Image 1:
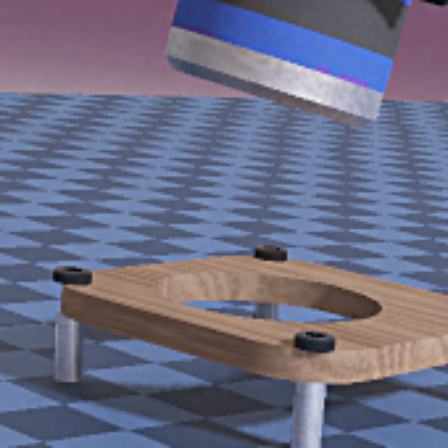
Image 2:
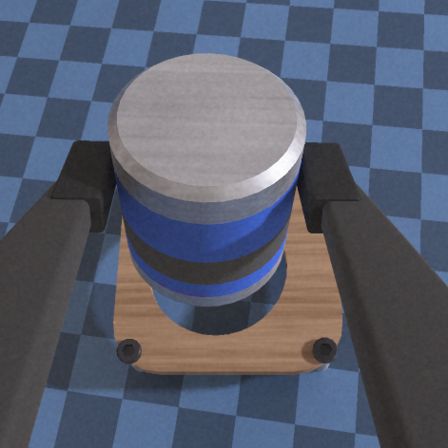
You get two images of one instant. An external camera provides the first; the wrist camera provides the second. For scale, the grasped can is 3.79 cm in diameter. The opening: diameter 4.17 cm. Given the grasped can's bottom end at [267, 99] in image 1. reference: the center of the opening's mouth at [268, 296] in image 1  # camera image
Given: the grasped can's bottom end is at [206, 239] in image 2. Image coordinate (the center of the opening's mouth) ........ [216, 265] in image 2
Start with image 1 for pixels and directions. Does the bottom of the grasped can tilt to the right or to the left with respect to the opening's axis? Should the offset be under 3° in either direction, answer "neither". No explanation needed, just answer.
Left
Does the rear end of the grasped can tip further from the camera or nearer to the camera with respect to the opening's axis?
Further
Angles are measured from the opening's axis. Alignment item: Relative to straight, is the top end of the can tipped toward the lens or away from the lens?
The top end is tipped 5° away from the lens.
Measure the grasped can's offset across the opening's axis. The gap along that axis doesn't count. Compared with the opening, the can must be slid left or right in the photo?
Right
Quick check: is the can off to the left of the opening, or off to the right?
It's off to the left.
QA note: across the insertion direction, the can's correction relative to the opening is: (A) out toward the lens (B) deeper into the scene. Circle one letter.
B
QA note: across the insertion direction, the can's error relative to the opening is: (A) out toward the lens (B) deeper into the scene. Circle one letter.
A
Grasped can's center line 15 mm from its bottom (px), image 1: [291, 12]
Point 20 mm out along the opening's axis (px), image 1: [277, 185]
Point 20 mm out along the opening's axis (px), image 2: [211, 241]
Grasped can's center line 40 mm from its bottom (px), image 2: [207, 131]
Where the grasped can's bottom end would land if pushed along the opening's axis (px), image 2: [217, 282]
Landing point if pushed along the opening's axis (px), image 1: [251, 299]
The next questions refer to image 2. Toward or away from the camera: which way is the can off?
Toward the camera
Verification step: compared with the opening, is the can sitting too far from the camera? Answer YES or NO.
NO
